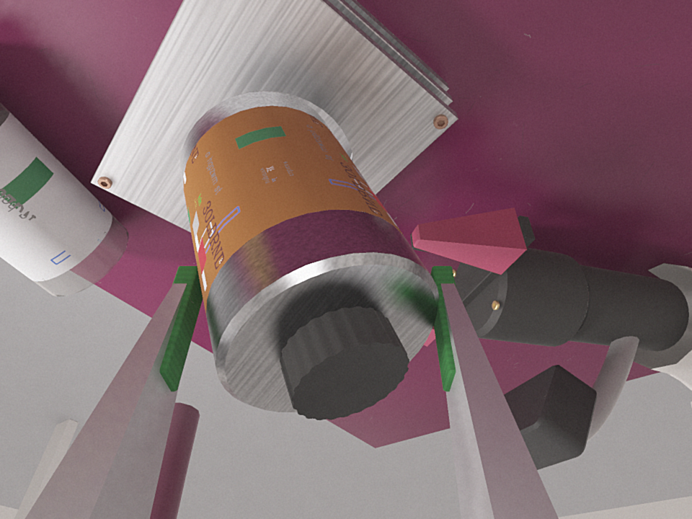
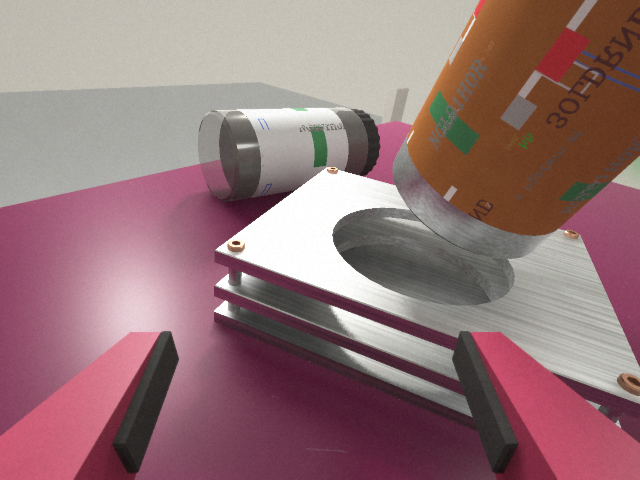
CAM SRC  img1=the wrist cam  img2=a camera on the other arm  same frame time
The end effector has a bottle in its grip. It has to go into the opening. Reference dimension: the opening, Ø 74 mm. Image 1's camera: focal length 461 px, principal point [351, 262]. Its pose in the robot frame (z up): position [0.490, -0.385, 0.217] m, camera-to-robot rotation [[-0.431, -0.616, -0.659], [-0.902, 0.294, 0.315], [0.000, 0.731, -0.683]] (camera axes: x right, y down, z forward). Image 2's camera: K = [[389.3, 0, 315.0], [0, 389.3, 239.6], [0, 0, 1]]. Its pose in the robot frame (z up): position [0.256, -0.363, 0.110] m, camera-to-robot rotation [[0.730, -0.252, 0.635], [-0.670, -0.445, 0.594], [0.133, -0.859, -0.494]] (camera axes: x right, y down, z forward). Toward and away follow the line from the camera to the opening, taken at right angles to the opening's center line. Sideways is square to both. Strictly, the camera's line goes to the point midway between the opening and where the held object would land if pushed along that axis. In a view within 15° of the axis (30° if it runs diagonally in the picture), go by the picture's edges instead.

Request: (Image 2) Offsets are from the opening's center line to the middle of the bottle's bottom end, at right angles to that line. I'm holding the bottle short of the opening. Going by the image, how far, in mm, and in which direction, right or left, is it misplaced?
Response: 10 mm, right
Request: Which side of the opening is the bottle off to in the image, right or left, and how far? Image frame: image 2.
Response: Right, 10 mm
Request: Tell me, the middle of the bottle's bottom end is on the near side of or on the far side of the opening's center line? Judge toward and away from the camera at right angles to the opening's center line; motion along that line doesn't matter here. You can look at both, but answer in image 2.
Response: Far side
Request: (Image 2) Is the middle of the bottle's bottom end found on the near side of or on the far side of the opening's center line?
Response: Far side
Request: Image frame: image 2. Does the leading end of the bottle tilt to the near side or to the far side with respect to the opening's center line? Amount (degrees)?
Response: 14° to the far side
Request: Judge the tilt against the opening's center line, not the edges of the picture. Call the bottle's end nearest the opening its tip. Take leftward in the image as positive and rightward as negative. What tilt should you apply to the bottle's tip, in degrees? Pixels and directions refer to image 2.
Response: -15°
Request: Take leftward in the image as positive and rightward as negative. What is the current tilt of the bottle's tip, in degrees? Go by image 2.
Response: 15°
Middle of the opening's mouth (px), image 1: [275, 165]
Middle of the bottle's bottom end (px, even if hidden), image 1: [261, 165]
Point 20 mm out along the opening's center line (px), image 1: [270, 191]
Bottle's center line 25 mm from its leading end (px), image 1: [274, 198]
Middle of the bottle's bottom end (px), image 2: [464, 197]
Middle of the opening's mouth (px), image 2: [420, 247]
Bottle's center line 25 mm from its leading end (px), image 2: [503, 148]
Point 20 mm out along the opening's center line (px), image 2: [434, 203]
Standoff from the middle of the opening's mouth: 21 mm
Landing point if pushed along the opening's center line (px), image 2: [448, 243]
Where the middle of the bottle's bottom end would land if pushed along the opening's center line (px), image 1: [267, 137]
